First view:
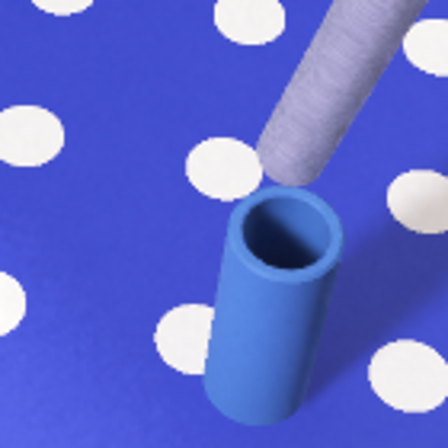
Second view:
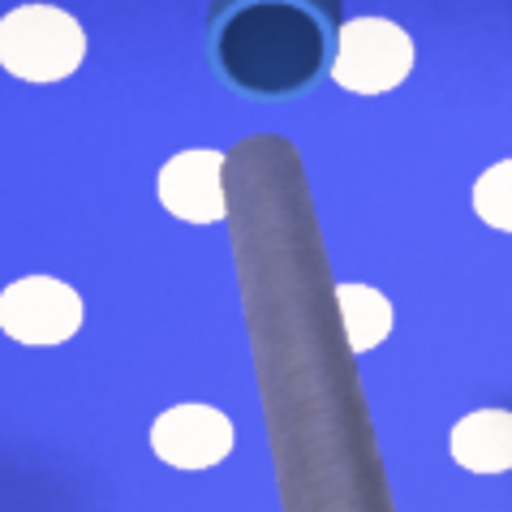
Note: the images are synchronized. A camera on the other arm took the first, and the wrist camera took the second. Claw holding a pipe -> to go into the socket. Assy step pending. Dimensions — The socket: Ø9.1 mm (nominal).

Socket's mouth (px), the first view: [287, 231]
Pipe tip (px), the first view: [290, 154]
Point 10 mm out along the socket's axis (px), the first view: [299, 175]
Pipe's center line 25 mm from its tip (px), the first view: [366, 23]
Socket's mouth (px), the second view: [271, 47]
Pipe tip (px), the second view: [260, 169]
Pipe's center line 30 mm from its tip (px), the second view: [321, 436]
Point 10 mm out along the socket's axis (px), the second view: [264, 113]
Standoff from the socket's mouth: 15.0 mm
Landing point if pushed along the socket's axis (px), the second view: [271, 66]
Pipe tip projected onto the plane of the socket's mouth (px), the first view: [273, 240]
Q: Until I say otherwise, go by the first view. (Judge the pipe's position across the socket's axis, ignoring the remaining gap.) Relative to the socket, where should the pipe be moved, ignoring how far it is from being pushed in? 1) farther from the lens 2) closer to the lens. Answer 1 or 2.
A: 1
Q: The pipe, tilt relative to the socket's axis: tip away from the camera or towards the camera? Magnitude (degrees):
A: Away, 6.7°
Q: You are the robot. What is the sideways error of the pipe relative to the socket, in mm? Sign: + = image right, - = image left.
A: -1.2 mm
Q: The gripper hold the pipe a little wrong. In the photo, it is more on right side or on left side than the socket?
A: Left side
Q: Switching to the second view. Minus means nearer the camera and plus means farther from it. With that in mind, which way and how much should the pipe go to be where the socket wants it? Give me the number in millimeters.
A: -1.9 mm
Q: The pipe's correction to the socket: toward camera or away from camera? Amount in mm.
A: Toward camera, 1.9 mm.
